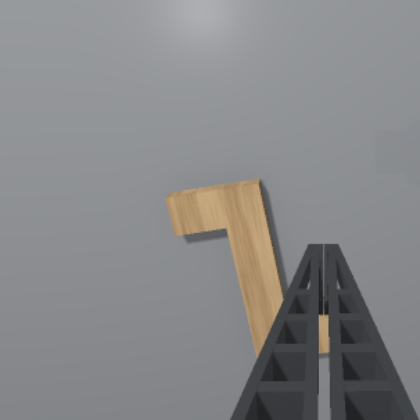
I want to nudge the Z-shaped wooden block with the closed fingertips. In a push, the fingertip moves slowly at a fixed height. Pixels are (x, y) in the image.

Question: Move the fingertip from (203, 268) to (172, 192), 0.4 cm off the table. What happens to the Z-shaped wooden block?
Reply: It slides, and turns clockwise by about 10° (seen from above).

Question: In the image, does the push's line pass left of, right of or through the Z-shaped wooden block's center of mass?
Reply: Left of it

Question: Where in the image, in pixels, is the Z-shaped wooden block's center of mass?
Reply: (259, 273)
